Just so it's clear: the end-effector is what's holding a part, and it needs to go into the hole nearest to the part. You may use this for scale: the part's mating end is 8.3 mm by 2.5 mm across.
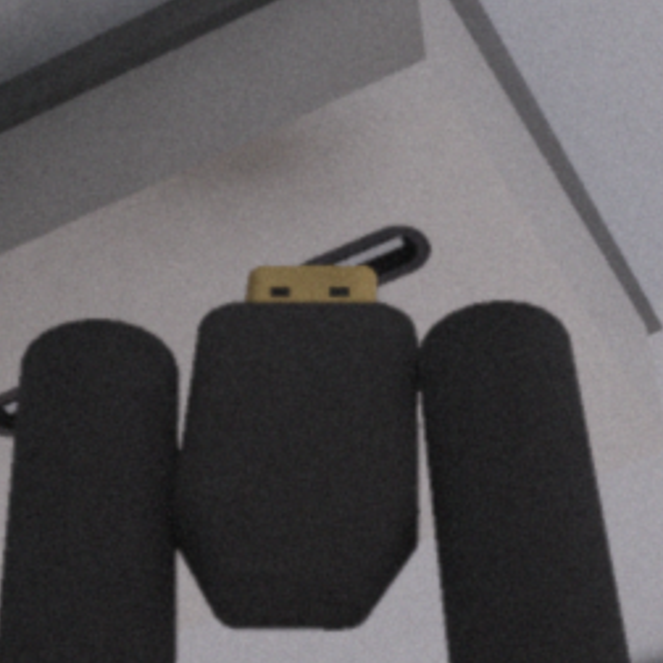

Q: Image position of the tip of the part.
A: [312, 279]
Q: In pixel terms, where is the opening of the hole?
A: [359, 266]
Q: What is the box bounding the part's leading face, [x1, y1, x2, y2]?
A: [247, 263, 376, 295]
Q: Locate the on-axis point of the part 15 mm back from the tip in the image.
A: [302, 423]
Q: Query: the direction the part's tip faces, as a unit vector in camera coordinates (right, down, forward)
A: [0.00, -0.61, 0.79]
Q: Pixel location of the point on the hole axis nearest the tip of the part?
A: [368, 366]
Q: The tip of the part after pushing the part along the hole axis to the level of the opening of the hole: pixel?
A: [306, 179]
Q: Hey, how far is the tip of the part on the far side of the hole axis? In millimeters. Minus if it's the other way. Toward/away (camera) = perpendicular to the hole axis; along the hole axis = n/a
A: -8.4
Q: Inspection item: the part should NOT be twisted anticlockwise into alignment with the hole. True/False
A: False
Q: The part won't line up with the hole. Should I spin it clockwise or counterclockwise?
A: Spin it 28° counterclockwise.
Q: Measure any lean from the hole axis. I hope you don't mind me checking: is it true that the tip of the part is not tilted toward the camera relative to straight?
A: Yes
